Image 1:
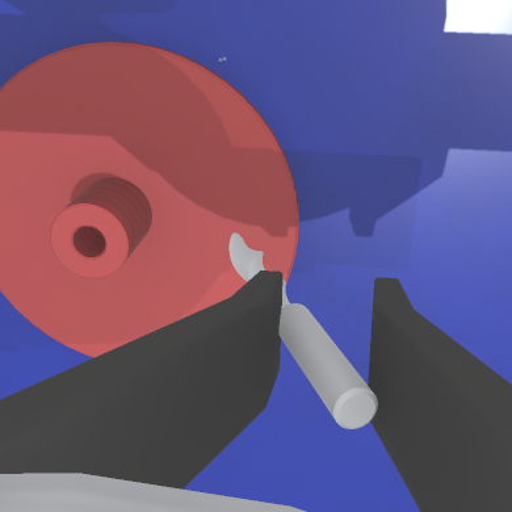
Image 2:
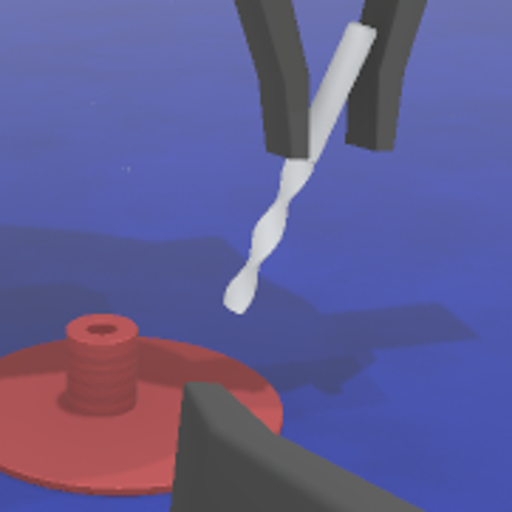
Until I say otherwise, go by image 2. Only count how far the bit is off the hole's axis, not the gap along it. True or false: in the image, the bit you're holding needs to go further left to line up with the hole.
True

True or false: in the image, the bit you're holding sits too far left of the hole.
False

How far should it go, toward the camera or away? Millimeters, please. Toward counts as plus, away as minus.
+10 mm

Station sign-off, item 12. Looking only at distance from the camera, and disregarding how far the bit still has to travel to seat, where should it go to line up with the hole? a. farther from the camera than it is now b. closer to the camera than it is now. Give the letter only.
b

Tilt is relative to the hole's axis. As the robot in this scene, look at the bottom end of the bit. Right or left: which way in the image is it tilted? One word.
left

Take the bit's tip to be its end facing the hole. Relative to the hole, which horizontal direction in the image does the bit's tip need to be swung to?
Right

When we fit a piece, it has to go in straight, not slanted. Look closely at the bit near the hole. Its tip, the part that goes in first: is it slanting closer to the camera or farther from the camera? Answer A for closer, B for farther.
A
